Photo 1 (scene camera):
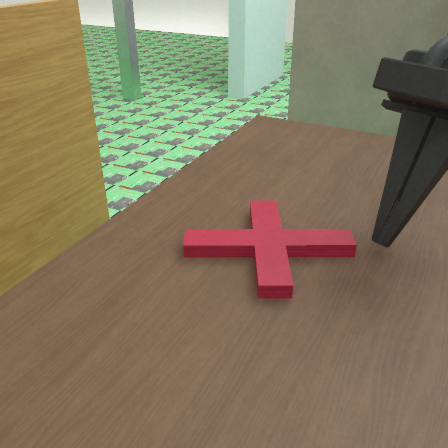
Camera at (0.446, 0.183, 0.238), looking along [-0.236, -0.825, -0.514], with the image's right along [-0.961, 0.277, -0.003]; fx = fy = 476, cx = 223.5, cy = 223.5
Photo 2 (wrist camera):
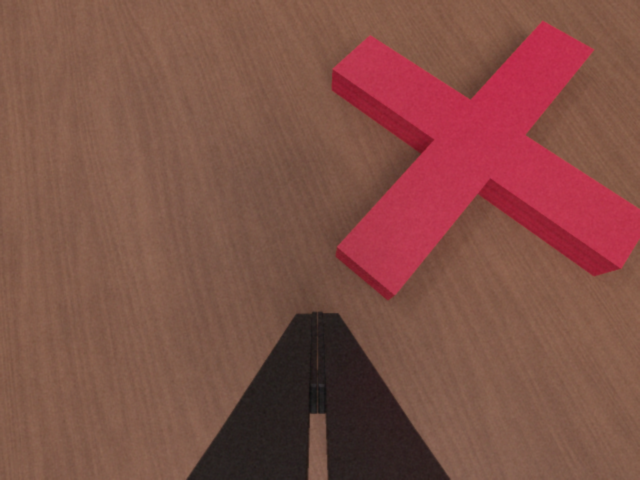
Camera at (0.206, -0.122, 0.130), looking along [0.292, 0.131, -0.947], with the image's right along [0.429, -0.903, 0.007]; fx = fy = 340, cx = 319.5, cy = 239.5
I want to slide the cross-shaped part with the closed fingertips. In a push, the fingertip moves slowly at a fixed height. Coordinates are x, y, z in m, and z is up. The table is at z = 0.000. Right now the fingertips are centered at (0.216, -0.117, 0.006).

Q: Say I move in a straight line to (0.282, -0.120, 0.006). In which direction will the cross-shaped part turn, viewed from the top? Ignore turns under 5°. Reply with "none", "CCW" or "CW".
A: CW
